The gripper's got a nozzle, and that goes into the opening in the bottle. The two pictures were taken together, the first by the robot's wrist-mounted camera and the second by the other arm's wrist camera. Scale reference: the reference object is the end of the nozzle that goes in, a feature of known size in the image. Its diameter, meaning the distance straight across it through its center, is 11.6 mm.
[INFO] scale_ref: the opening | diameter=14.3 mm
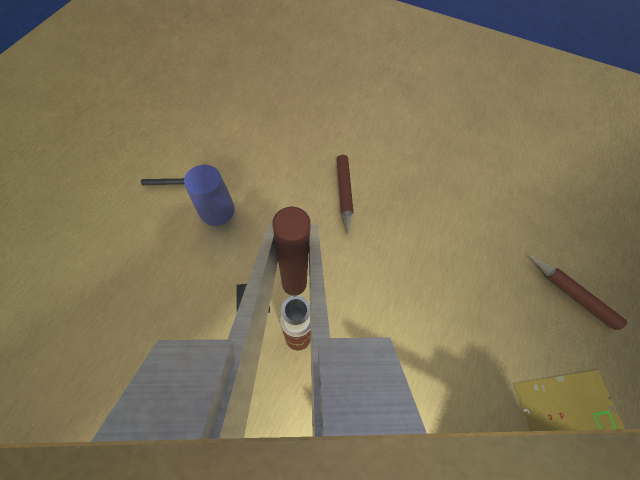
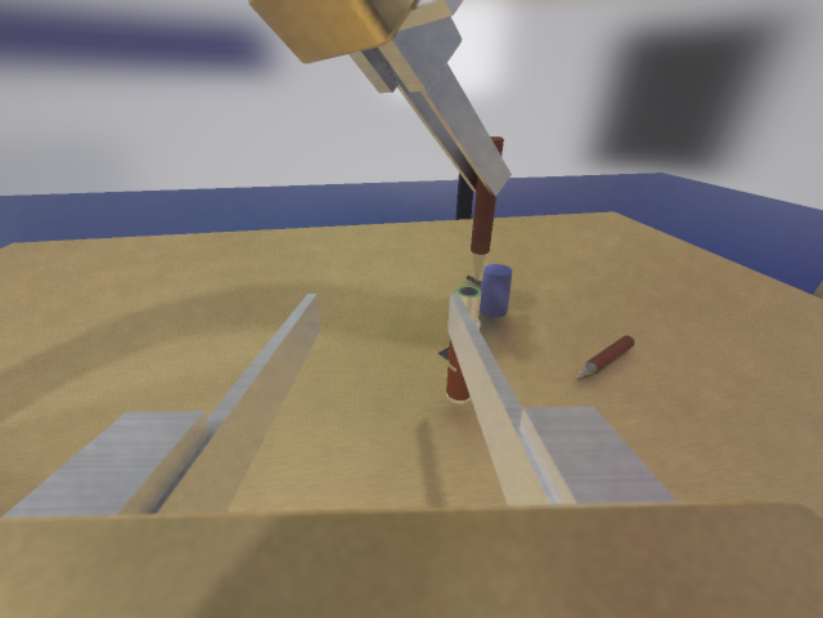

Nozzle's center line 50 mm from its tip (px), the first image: (293, 269)
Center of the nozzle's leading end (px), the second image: (476, 280)
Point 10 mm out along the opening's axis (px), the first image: (295, 306)
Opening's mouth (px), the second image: (468, 291)
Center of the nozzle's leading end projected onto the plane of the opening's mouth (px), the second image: (475, 288)
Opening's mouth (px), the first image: (295, 309)
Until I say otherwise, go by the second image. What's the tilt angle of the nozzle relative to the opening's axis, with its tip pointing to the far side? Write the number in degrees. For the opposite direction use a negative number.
1
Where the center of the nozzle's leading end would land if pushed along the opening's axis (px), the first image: (295, 298)
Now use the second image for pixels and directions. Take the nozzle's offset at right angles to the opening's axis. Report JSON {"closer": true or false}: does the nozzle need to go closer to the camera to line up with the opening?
{"closer": true}
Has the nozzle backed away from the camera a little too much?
Yes
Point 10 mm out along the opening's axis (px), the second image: (470, 279)
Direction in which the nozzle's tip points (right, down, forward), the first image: [-0.06, 0.42, 0.91]
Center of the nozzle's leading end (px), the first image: (294, 295)
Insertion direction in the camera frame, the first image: [-0.04, 0.42, 0.90]
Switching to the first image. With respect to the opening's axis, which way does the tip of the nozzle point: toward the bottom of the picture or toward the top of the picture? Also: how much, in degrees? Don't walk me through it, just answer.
0°
